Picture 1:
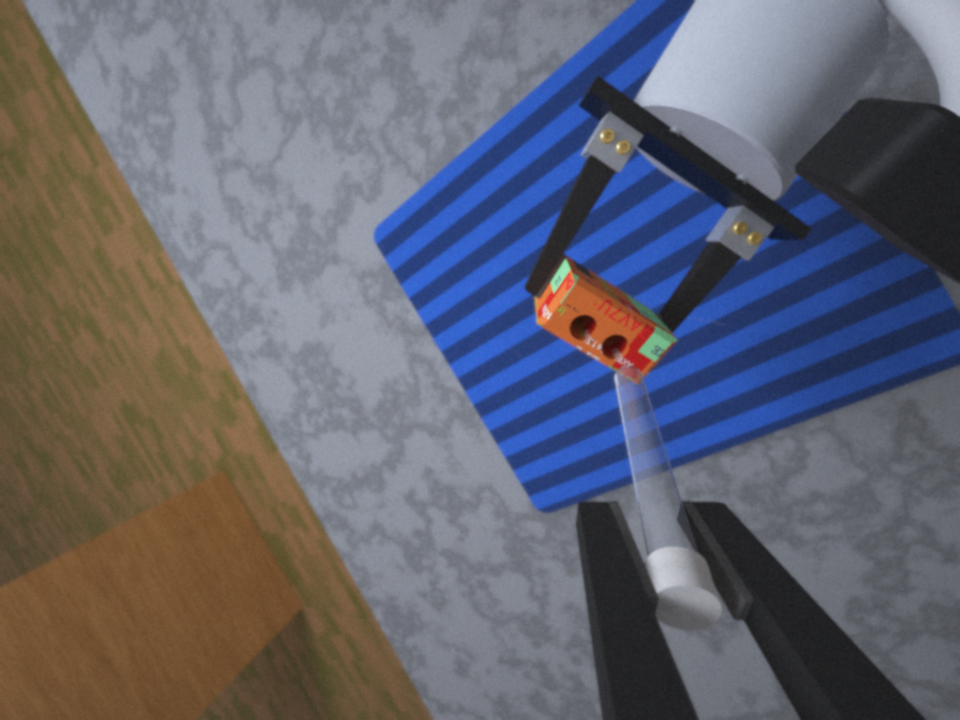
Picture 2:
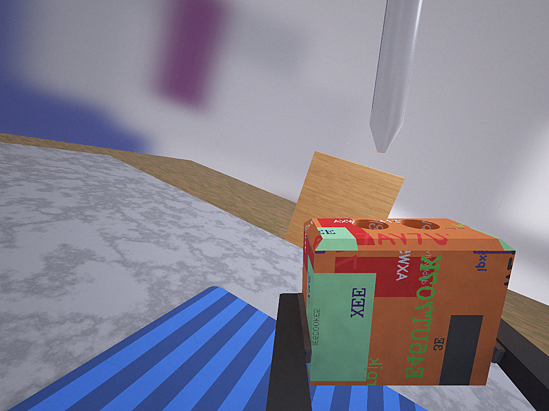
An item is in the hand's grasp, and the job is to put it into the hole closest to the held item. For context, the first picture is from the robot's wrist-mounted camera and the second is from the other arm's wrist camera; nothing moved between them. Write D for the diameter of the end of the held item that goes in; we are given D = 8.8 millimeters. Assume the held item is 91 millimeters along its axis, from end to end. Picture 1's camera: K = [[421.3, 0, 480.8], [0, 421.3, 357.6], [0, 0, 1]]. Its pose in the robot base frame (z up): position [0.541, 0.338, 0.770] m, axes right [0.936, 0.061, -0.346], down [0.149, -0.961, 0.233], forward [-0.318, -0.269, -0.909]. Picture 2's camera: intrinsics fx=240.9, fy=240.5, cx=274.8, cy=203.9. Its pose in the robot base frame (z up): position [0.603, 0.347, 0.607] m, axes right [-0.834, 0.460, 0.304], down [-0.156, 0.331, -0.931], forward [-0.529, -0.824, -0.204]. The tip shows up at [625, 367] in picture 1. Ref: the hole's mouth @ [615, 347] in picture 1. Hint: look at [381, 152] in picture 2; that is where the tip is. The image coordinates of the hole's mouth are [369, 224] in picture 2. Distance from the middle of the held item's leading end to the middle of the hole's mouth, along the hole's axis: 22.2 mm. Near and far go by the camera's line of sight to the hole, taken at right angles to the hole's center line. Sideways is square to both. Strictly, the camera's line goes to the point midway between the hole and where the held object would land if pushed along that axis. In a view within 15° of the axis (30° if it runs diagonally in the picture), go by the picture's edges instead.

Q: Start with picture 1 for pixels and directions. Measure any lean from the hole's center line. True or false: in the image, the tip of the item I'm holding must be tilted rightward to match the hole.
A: False
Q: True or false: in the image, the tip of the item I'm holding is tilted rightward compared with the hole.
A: True
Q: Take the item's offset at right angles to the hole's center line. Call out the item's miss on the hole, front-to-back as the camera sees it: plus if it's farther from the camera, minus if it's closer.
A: -2 mm
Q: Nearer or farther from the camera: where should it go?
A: farther
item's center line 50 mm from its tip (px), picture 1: [647, 453]
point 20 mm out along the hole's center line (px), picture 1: [626, 368]
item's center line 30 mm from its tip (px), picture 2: [398, 41]
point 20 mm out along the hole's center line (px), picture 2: [375, 159]
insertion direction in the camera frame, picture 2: [0.00, 0.98, 0.21]
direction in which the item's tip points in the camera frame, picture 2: [-0.09, 0.99, 0.15]
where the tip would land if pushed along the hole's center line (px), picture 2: [374, 224]
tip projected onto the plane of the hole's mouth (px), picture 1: [613, 344]
